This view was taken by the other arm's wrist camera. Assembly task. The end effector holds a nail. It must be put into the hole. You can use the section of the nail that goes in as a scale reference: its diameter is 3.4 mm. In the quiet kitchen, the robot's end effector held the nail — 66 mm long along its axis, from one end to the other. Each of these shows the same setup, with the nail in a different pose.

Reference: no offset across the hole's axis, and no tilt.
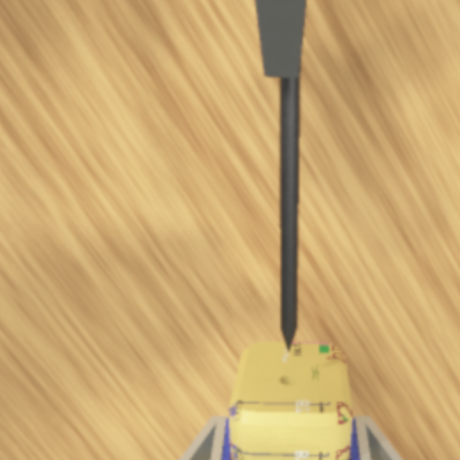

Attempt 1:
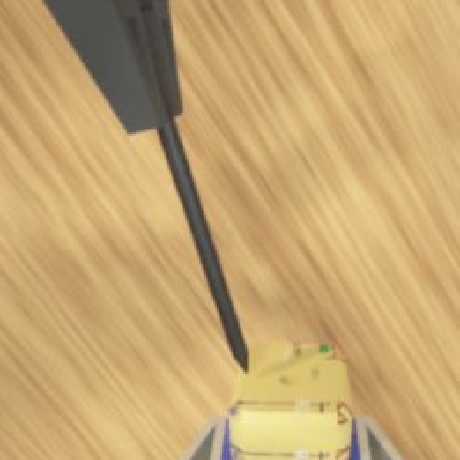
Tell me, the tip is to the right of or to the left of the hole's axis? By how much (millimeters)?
left, 8.5 mm
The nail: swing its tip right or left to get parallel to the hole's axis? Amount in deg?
left, 13.5 degrees
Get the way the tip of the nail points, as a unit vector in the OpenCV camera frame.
[0.22, 0.85, 0.47]
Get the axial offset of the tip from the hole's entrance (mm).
1.8 mm

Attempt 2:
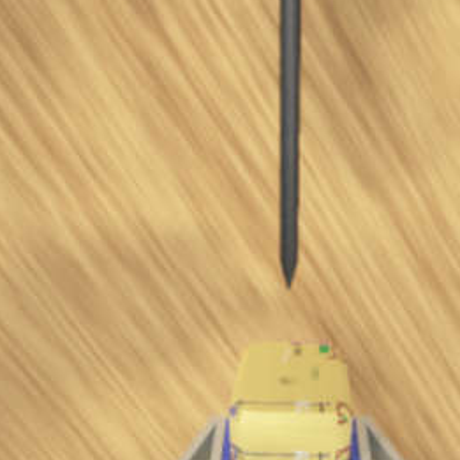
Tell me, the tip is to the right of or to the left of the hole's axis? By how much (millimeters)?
0.0 mm
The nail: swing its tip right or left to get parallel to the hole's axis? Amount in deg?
0.0 degrees
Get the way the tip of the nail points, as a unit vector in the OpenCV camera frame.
[-0.01, 0.93, 0.36]
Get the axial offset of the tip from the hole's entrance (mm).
21.6 mm

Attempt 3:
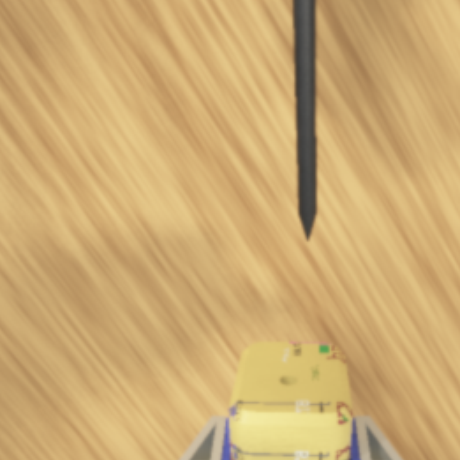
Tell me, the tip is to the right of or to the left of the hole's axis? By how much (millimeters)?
right, 3.4 mm
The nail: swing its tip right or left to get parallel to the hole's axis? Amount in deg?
left, 2.1 degrees
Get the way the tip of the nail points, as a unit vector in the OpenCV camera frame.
[0.03, 0.83, 0.55]
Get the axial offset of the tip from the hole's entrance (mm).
29.4 mm

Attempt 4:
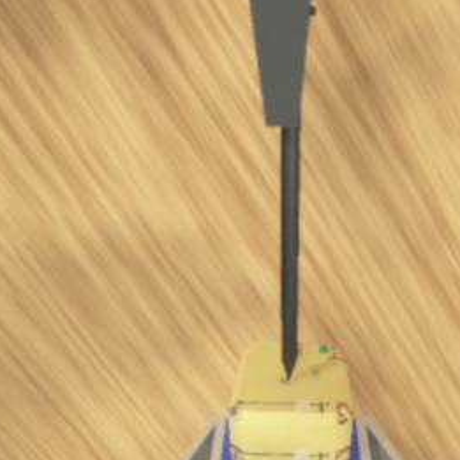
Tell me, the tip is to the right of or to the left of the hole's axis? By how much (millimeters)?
right, 0.1 mm
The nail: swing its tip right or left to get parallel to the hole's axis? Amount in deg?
0.0 degrees
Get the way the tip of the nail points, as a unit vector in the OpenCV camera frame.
[-0.01, 0.90, 0.43]
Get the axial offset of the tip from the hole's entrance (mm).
0.2 mm

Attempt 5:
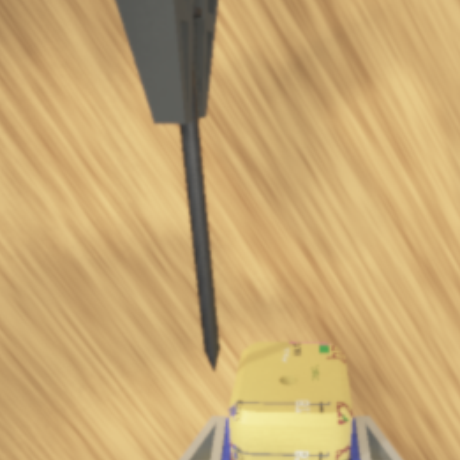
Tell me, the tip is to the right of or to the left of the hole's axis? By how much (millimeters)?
left, 15.4 mm
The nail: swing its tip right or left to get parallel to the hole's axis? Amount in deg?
left, 1.8 degrees
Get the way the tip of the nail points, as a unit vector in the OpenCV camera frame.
[0.02, 0.90, 0.43]
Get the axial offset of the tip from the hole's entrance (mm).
0.2 mm

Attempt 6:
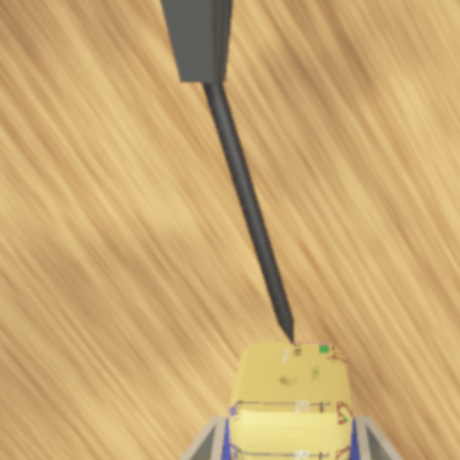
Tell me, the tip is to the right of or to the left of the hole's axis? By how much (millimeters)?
right, 0.8 mm
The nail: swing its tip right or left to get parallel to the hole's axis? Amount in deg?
left, 15.8 degrees
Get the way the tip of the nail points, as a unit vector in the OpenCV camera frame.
[0.27, 0.87, 0.41]
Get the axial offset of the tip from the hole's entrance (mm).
8.2 mm

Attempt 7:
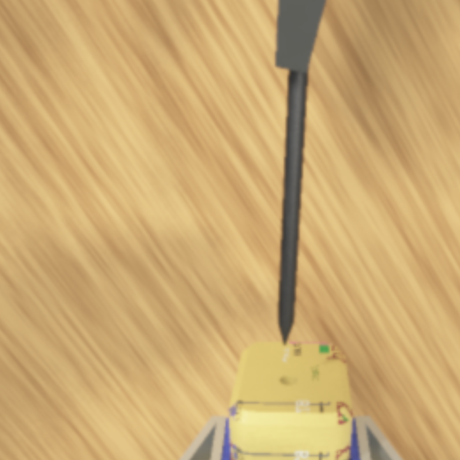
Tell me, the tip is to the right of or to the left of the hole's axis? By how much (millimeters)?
left, 0.8 mm
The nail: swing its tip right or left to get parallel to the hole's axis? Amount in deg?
right, 2.5 degrees
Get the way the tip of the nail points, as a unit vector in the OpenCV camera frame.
[-0.05, 0.92, 0.39]
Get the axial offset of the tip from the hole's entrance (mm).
7.9 mm
